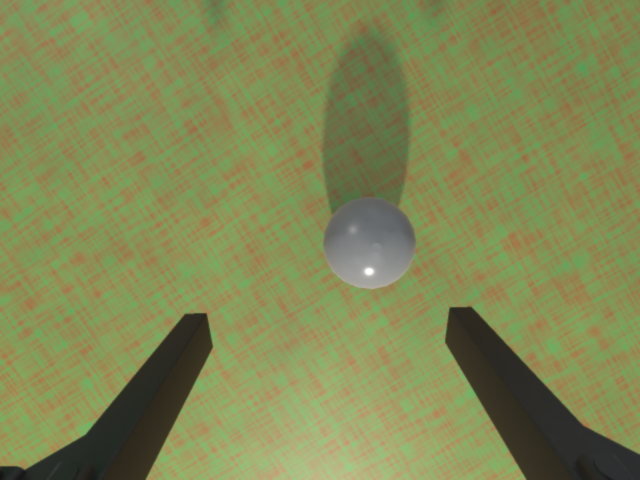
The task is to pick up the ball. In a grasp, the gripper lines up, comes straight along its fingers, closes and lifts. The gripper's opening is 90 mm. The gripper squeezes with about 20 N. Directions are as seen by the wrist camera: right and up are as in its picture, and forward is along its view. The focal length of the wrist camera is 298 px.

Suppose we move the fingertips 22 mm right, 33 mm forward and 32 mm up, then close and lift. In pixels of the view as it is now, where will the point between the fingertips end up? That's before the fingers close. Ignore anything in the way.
[371, 244]

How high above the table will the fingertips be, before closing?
29 mm

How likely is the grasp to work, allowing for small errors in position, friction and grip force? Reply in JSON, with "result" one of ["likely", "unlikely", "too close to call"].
{"result": "likely"}
